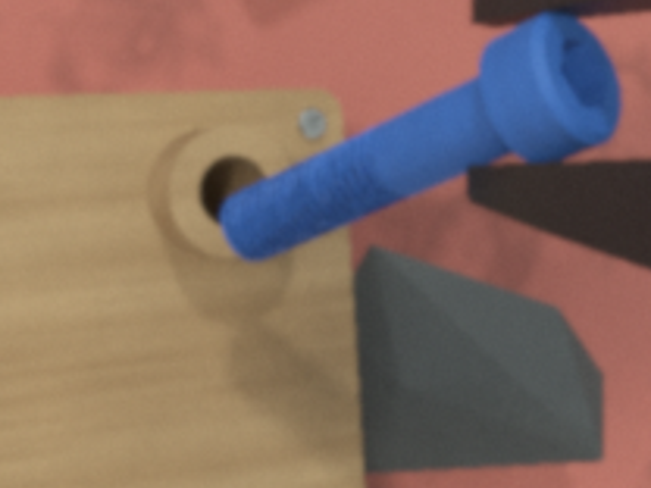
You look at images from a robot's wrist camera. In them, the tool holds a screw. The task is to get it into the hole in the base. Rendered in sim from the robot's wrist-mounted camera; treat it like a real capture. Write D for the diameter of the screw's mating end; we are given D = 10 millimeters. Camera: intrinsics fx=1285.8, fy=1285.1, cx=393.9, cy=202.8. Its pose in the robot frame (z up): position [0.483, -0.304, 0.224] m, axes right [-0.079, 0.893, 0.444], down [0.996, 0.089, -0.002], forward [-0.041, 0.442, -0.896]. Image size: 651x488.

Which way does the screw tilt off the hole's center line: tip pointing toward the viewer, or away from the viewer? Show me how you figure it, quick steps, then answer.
Tip at x=247, y=228
50 mm back along its center line: x=534, y=96
If it were straight, that would be at x=417, y=235
The difference has a component of 142.6 px away from the viewer
At about 8.22 px/mm, that's 142.6 / 8.22 = 17.3 mm
Its rear end leans asin(17.3 / 50) = 20° that way, so its tip points toward the viewer
=> Toward
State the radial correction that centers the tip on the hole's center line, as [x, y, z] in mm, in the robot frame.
[-5.1, 1.2, 0.0]
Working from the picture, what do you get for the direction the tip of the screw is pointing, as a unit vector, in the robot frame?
[0.33, -0.32, -0.89]
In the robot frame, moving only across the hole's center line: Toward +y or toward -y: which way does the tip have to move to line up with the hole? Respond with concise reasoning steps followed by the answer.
Move toward the bottom of the picture ≈ -5.0 mm, along [1.00, 0.08, 0.00]
Move away from the viewer ≈ 1.6 mm, along [-0.08, 1.00, 0.00]
y: -5.0 × 0.08 + 1.6 × 1.0 = 1.2 mm
=> +y
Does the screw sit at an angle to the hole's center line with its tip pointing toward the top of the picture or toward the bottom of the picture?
Down
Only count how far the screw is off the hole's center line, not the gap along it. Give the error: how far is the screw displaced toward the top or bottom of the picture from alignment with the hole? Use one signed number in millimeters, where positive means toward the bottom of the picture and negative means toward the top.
+5.0 mm
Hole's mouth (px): x=234, y=192
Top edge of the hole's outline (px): x=234, y=154
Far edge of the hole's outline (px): x=269, y=192
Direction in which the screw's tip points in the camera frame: [-0.71, 0.30, 0.64]
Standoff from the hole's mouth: 10.3 mm
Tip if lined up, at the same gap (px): x=259, y=191
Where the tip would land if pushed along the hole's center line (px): x=223, y=227
